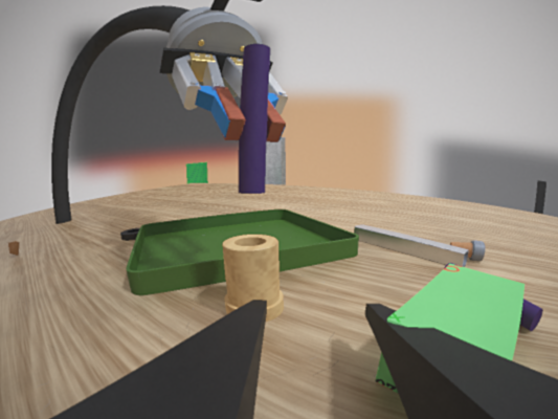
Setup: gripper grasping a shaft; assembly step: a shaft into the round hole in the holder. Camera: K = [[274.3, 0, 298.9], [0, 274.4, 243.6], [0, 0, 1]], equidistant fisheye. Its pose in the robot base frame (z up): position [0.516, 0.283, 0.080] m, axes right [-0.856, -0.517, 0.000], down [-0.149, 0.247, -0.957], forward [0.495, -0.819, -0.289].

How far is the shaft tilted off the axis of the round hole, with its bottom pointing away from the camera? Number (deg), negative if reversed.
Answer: 0
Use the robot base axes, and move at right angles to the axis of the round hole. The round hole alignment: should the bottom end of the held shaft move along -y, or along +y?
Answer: +y
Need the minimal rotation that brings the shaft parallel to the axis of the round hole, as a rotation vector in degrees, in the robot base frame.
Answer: [-2, 1, 0]
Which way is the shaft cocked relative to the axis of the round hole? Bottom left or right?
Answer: Left
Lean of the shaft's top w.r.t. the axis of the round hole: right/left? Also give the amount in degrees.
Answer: Right, 2 degrees
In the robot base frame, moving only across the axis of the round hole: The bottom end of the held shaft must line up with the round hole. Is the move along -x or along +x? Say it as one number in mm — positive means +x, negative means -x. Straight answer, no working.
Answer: -2.8
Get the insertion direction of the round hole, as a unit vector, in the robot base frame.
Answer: [0.00, 0.00, -1.00]
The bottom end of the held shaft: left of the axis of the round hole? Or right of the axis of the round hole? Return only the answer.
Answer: Right
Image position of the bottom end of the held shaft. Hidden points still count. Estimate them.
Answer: (251, 192)
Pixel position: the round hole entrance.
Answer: (250, 241)
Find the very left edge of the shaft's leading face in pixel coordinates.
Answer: (238, 192)
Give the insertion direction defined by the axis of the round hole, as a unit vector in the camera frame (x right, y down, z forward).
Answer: [0.00, 0.96, 0.29]
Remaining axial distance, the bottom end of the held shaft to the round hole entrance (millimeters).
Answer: 25.1 mm
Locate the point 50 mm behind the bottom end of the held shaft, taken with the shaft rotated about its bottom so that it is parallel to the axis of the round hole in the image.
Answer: (250, 99)
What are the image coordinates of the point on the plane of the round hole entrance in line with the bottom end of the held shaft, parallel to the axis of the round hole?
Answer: (253, 238)
